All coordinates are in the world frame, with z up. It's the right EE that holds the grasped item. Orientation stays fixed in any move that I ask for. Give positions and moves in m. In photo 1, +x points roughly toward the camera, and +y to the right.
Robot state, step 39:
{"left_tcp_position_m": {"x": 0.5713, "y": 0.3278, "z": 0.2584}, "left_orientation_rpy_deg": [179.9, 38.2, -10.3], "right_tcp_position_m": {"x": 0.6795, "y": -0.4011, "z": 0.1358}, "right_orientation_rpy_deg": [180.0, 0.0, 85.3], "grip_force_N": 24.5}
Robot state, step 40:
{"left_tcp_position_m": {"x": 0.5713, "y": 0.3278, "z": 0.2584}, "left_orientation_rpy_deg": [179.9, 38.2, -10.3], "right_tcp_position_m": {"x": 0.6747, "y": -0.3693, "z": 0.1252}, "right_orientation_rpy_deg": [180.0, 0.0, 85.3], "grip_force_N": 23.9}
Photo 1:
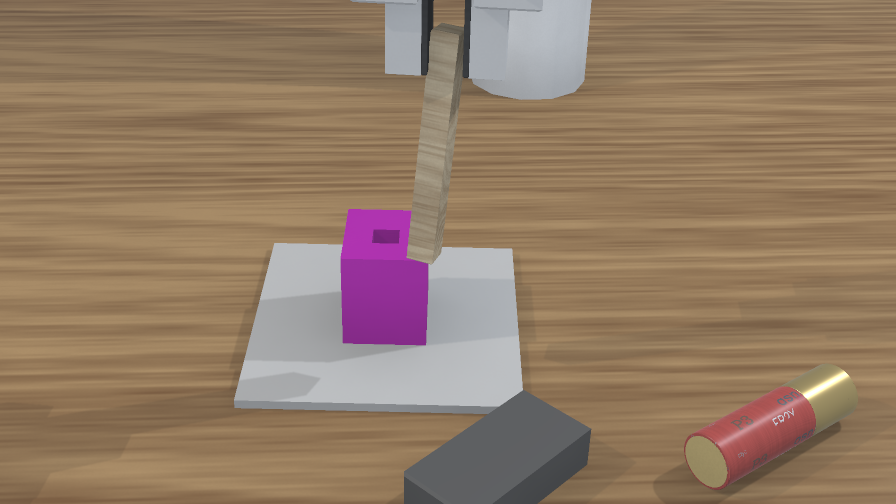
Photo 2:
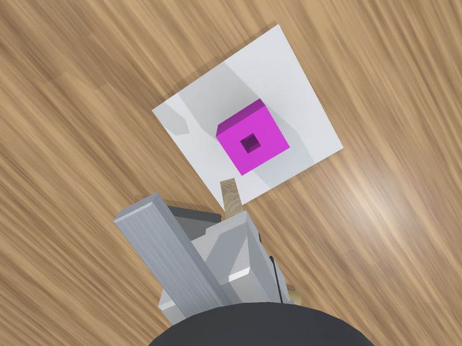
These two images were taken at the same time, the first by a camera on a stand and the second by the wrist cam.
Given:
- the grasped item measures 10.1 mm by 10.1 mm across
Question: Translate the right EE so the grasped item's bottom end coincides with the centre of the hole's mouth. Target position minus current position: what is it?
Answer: {"x": -0.0273, "y": -0.0155, "z": -0.0081}
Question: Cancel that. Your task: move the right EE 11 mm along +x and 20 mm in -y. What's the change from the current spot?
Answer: {"x": 0.0110, "y": -0.0200, "z": 0.0000}
